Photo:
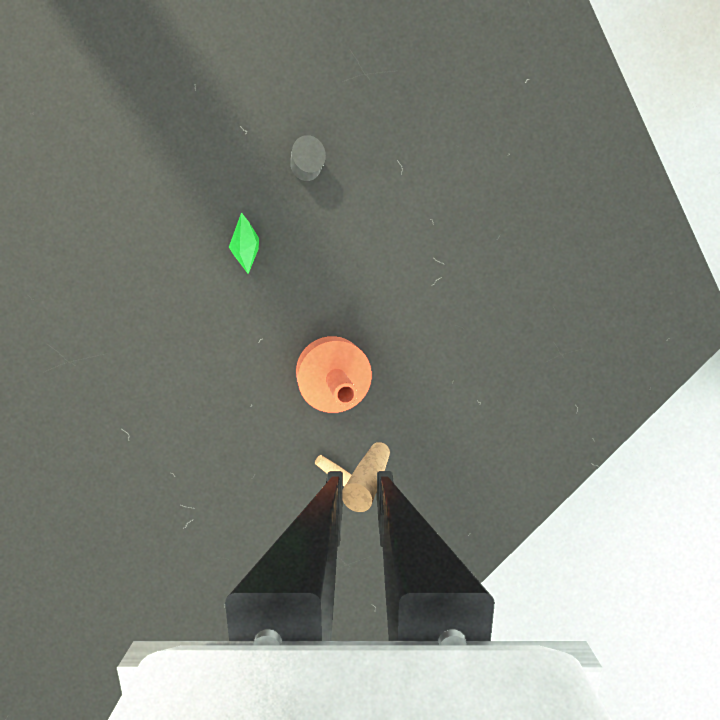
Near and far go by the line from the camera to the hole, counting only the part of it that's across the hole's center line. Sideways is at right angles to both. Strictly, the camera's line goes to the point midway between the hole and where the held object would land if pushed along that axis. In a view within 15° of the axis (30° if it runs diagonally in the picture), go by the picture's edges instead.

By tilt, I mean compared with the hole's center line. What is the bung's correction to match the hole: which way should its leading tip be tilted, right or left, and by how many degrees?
Left, 27 degrees
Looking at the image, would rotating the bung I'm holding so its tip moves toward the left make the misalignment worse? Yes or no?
No
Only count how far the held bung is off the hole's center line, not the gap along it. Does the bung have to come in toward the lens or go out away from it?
out
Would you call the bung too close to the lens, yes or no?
Yes
